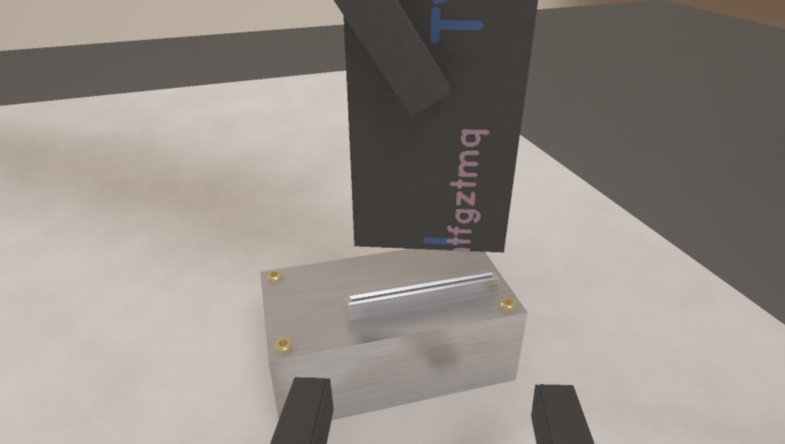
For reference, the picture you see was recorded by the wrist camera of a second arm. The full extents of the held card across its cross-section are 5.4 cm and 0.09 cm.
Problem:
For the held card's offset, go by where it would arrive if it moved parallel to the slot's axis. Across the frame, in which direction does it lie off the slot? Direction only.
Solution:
right

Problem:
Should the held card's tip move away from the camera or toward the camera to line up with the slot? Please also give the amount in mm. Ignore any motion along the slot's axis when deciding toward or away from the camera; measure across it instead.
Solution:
toward, 4 mm

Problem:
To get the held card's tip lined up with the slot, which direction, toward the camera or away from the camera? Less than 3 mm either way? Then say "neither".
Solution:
toward

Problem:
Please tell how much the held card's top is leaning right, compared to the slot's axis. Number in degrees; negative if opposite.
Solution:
0

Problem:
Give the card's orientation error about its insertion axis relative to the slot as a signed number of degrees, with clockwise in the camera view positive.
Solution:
19°
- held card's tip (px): [428, 249]
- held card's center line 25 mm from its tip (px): [431, 188]
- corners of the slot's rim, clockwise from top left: [354, 296], [489, 273], [490, 275], [355, 299]
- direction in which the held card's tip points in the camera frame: [0.00, 0.85, 0.53]
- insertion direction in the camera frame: [0.00, 0.85, 0.53]
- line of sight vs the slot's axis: 51°
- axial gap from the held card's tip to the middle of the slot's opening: 14 mm
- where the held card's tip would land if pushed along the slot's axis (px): [427, 280]
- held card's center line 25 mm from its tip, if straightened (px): [431, 188]
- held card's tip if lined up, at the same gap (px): [425, 255]
